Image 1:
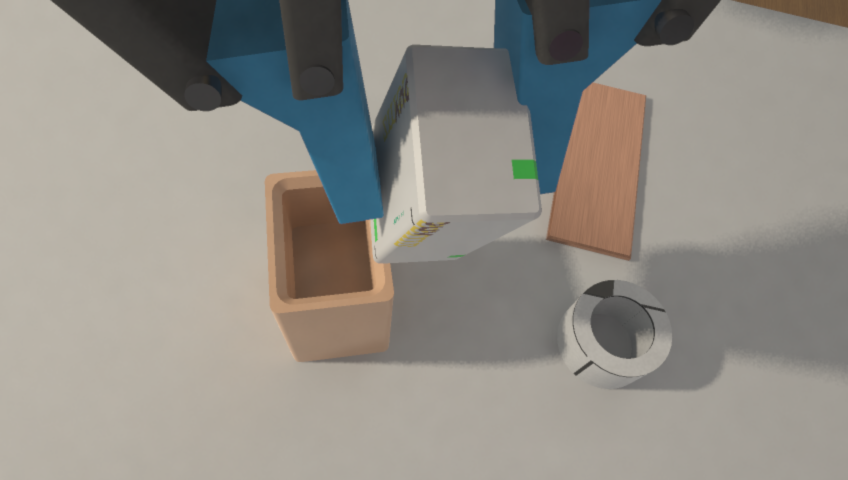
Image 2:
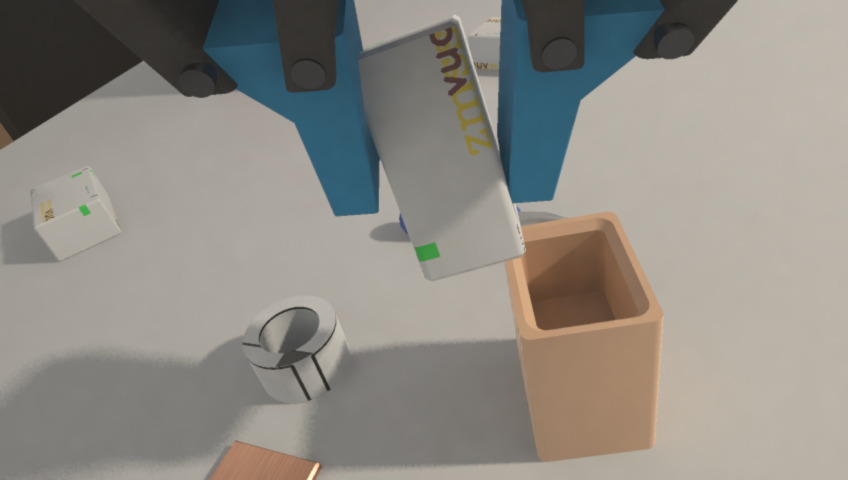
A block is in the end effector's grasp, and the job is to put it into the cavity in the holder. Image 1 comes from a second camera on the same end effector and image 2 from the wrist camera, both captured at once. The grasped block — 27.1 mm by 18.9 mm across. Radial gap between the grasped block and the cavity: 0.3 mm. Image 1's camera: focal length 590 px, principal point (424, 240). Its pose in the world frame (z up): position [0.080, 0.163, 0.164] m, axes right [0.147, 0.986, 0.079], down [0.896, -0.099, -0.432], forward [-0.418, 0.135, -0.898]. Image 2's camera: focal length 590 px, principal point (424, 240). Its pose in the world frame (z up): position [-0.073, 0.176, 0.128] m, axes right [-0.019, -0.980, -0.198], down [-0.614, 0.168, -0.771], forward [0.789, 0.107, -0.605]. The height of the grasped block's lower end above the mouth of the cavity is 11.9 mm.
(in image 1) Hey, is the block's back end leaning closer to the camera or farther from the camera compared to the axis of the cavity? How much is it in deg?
Closer, 15°
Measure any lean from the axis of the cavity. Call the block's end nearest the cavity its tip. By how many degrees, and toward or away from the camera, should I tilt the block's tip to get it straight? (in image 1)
15 degrees, toward the camera.
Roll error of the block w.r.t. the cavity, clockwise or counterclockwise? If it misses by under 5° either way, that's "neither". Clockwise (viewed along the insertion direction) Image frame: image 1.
neither
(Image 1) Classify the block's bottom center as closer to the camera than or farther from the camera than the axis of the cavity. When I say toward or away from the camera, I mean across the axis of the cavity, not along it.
Farther
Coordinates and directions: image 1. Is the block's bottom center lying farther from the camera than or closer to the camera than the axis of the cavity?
Farther
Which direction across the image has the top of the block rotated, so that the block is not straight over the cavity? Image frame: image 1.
Right
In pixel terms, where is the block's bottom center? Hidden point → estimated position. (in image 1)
(412, 199)
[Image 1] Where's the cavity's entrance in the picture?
(327, 234)
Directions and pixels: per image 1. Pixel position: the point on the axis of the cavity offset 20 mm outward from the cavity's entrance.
(320, 189)
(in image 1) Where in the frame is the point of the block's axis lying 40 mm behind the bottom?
(472, 133)
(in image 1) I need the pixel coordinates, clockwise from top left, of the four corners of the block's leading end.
(367, 142), (445, 142), (455, 256), (376, 260)
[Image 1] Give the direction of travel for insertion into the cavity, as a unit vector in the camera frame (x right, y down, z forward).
[-0.08, 0.43, 0.90]
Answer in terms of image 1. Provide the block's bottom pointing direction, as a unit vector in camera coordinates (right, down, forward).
[-0.25, 0.18, 0.95]
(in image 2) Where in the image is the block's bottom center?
(475, 241)
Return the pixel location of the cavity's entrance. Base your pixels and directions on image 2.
(572, 269)
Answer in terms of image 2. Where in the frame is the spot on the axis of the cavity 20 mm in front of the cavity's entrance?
(567, 190)
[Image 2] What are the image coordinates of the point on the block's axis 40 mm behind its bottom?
(408, 42)
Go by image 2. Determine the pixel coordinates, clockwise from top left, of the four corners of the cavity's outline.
(516, 236), (602, 221), (640, 308), (537, 324)
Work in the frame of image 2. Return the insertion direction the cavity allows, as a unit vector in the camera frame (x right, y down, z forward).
[0.20, 0.77, 0.60]
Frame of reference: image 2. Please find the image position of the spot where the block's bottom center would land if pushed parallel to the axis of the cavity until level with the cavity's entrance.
(483, 285)
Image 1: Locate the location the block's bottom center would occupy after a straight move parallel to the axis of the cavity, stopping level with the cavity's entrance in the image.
(408, 224)
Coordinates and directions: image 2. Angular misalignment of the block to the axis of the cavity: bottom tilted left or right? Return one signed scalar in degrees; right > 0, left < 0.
9
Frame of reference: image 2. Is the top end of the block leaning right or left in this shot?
Left.
